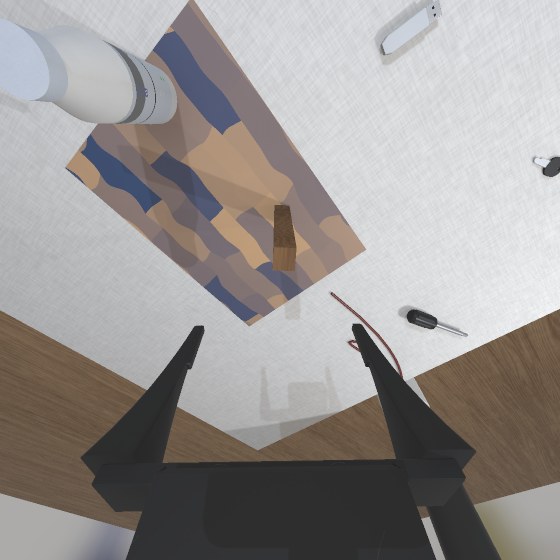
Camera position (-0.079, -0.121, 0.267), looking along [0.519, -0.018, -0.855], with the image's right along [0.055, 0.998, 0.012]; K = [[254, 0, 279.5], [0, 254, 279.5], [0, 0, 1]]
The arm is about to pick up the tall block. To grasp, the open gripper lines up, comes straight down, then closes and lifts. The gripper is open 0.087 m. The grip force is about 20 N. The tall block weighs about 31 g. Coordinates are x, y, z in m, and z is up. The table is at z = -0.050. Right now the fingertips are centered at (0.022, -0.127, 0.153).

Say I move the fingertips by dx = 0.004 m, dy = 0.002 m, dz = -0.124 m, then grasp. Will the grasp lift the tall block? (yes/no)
yes

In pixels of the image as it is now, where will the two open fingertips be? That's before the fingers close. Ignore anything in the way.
(236, 247) and (322, 246)

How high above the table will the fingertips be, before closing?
0.079 m

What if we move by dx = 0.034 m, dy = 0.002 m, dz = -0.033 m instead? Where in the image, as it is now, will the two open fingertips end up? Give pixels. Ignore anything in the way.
(227, 332) and (339, 330)

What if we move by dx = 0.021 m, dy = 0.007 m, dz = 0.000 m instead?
(222, 352) and (359, 350)

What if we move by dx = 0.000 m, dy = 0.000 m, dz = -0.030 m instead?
(214, 298) and (341, 297)

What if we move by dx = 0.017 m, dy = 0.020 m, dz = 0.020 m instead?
(237, 372) and (393, 370)

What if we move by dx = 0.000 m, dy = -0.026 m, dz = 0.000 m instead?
(160, 329) and (307, 328)

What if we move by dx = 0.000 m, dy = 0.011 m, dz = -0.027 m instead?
(230, 299) and (358, 298)

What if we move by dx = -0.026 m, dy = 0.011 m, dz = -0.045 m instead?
(228, 253) and (354, 251)

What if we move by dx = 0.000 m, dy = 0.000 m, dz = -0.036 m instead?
(216, 293) and (339, 292)
